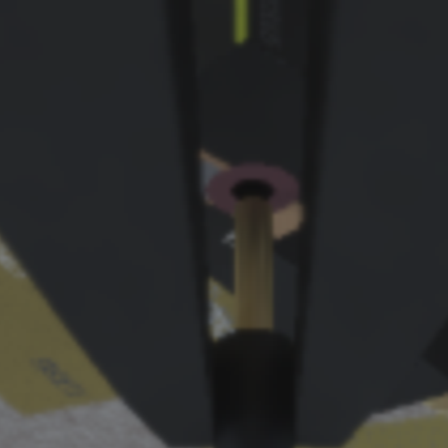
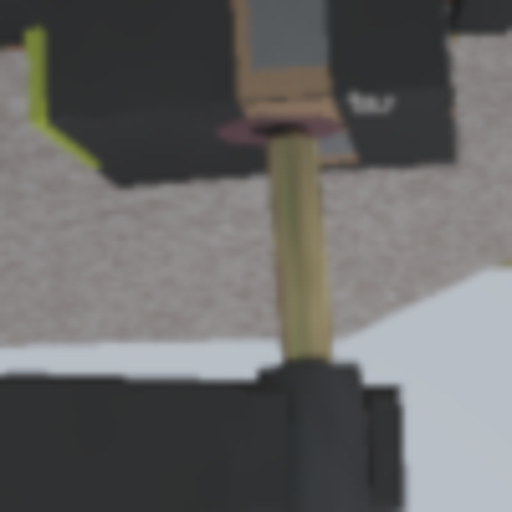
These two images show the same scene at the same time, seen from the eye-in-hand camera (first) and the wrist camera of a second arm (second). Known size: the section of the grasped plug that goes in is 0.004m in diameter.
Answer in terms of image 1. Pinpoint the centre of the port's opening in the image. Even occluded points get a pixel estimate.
(252, 190)
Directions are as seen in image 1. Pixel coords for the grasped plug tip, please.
(253, 203)
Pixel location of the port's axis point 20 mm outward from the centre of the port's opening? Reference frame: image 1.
(253, 346)
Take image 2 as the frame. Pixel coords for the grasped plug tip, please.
(290, 135)
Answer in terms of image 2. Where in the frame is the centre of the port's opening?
(279, 129)
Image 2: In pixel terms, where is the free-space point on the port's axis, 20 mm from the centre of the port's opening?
(293, 385)
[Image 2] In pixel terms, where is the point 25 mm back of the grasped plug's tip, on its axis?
(314, 459)
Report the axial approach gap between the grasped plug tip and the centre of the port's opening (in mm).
0.8 mm
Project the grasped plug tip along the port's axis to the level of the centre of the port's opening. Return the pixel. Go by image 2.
(290, 126)
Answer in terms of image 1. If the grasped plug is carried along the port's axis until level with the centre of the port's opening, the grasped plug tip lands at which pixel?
(252, 197)
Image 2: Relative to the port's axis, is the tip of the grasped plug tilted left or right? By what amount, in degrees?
Left, 1.3°
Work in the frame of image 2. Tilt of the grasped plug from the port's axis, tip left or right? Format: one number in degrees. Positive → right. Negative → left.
-1.3
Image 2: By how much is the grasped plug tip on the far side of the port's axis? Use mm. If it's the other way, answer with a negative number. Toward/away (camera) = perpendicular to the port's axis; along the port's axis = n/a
-1.1
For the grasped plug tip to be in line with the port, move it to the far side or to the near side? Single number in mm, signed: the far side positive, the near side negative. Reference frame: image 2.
+1.1
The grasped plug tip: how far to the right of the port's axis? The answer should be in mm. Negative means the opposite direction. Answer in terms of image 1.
0.0
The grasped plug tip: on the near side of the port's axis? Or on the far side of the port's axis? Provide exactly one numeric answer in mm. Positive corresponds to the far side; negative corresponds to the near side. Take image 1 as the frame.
+1.3
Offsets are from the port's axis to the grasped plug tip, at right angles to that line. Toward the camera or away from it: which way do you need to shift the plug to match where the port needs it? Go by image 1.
Toward
